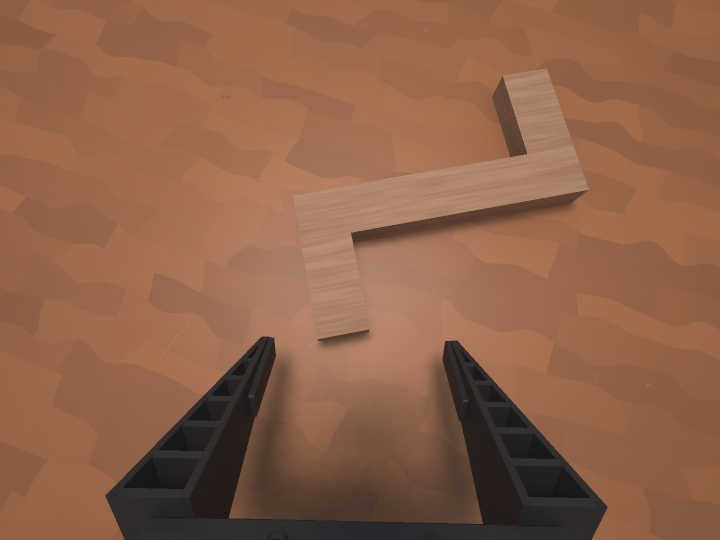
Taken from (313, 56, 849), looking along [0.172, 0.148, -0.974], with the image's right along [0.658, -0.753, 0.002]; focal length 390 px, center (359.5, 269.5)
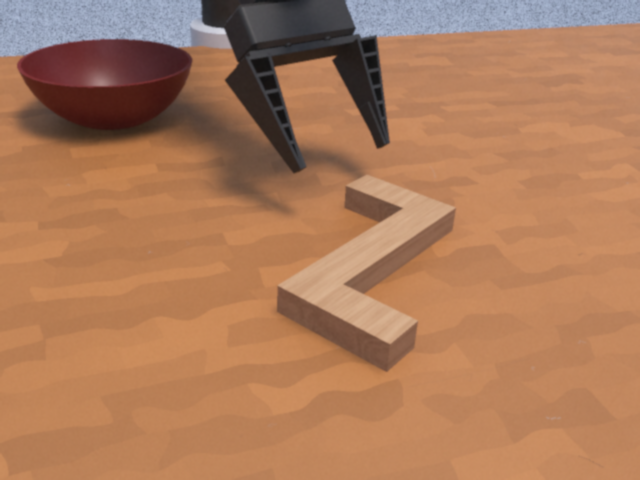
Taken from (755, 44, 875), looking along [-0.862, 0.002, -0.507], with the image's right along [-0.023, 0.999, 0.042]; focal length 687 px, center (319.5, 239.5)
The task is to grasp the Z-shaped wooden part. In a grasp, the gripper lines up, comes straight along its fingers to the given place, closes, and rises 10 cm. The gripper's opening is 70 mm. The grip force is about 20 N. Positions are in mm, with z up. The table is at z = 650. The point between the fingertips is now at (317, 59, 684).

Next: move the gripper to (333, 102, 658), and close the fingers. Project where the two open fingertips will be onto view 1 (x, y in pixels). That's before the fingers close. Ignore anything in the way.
(246, 267) and (385, 270)

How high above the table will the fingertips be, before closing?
8 mm

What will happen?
It's held firmly, and lifts cleanly.

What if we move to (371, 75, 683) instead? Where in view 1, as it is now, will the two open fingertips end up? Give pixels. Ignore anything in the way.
(332, 231) and (489, 234)

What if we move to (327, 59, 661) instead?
(299, 333) and (445, 336)
